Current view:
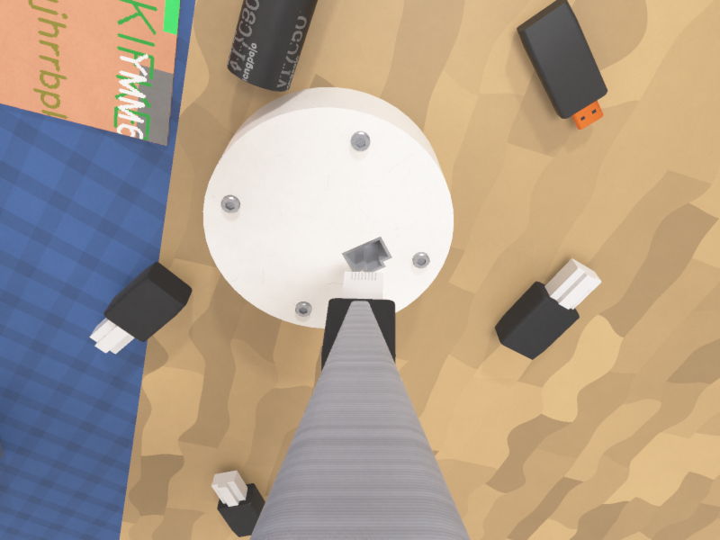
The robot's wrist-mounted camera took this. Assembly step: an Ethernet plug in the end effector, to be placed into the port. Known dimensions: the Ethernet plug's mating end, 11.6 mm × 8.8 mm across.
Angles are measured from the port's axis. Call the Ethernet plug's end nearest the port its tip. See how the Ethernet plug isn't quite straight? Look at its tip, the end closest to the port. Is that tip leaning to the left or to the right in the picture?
Right
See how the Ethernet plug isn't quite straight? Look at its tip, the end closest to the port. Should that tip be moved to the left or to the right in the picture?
Left
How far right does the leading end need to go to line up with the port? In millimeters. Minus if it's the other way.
1.3
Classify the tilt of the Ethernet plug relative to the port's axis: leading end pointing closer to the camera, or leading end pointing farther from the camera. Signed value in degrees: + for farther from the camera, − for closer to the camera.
-4.9
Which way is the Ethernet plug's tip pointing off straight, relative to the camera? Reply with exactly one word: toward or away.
toward
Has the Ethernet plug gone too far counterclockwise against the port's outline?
No
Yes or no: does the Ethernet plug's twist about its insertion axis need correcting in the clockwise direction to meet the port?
No
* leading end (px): [364, 280]
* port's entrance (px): [367, 255]
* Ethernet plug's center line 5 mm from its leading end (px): [363, 290]
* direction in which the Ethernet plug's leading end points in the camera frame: [0.05, -0.62, 0.79]
